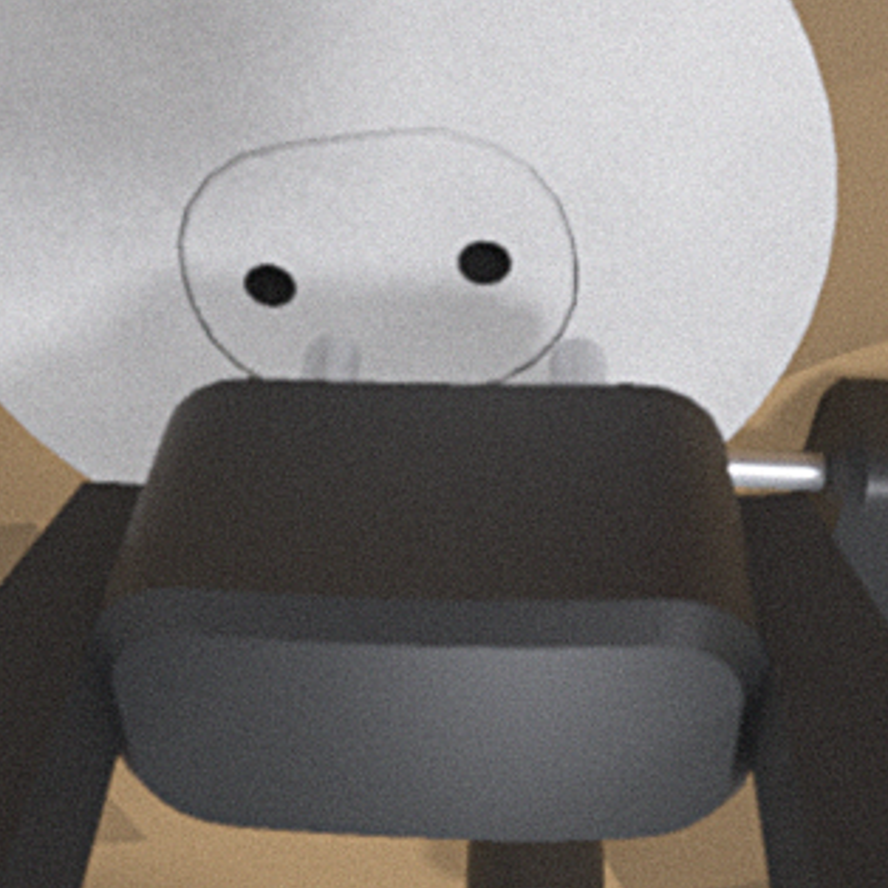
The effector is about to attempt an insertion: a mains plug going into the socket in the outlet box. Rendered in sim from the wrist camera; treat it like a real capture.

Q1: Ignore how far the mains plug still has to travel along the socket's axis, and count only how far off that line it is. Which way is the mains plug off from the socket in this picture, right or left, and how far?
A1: Right, 7.4 mm

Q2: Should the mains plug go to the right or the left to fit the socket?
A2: It should go to the left.

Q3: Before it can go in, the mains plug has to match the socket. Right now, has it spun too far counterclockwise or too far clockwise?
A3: clockwise

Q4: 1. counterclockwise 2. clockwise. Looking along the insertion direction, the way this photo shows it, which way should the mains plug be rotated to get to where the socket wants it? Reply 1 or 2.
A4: 1

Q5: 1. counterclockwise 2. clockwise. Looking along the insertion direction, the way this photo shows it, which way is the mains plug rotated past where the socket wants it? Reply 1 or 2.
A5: 2

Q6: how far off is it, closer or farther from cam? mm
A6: closer, 1.5 mm

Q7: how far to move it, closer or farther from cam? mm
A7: farther, 1.5 mm

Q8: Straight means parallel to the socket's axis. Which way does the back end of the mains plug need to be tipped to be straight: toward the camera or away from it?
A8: The back end needs to be tipped away from the camera.

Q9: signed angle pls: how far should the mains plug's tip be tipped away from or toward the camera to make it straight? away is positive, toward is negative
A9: -4°
